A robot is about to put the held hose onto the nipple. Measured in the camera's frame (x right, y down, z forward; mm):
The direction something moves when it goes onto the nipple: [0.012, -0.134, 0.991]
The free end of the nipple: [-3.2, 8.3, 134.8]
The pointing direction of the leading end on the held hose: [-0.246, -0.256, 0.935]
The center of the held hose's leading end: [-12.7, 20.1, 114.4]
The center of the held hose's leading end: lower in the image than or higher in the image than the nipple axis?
Lower
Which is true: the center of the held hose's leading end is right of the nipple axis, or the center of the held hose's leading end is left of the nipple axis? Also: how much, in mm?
Left, 9.2 mm
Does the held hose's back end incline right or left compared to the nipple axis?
Right
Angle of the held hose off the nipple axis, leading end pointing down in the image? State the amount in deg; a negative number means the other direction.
-7.3
